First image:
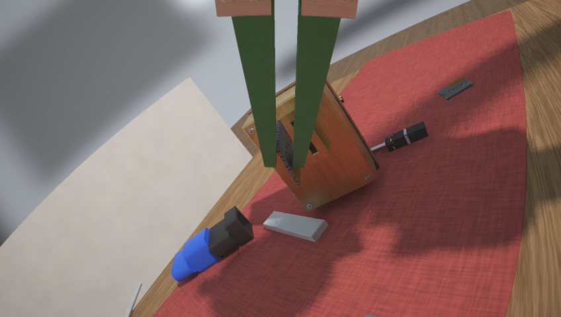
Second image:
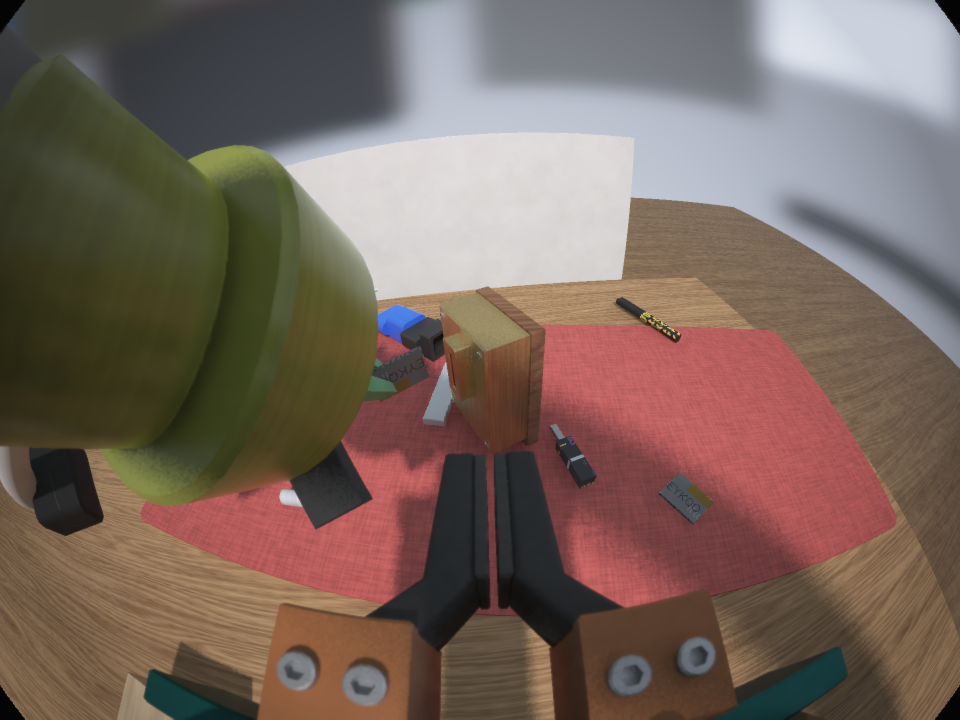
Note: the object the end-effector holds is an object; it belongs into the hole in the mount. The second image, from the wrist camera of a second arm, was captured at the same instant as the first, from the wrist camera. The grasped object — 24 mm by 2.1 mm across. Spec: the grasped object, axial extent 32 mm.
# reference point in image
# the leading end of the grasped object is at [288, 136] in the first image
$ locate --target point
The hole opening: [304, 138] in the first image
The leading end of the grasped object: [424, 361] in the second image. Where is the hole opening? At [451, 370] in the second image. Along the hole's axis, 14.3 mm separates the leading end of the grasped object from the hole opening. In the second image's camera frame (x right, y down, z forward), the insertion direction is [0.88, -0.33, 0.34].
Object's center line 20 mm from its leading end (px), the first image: [288, 154]
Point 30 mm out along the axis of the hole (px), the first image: [300, 161]
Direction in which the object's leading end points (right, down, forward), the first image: [0.02, -0.53, 0.85]
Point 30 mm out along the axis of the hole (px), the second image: [403, 388]
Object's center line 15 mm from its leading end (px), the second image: [400, 374]
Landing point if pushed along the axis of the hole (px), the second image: [447, 353]
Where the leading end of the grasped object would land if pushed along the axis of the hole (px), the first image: [290, 127]
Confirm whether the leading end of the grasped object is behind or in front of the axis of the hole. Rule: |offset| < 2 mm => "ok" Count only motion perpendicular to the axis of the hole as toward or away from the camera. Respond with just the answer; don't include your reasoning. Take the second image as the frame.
In front
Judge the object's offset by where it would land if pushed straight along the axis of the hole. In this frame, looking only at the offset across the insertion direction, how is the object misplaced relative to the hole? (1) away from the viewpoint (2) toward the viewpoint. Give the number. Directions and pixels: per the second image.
2
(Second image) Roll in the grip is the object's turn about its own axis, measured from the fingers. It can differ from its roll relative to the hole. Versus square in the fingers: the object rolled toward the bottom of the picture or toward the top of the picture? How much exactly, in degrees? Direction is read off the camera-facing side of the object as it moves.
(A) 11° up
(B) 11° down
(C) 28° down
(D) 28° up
D
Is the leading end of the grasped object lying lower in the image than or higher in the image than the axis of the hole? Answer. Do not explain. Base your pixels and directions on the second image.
Higher
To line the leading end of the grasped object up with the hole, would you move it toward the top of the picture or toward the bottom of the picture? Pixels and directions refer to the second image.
Down
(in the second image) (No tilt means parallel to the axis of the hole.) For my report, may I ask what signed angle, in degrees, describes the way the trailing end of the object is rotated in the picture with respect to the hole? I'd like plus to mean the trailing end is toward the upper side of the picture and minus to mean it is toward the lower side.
-8°
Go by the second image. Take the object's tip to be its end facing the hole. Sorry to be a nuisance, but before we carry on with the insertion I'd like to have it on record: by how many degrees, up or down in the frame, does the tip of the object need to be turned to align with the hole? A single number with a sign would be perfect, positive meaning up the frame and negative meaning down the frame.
-8°
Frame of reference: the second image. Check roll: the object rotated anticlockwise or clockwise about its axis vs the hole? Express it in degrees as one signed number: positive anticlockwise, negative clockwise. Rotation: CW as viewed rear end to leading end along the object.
-8
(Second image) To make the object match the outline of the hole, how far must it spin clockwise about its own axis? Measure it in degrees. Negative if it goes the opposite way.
-8
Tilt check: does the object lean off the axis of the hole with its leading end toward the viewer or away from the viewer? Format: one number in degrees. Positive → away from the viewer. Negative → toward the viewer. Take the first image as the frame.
-2
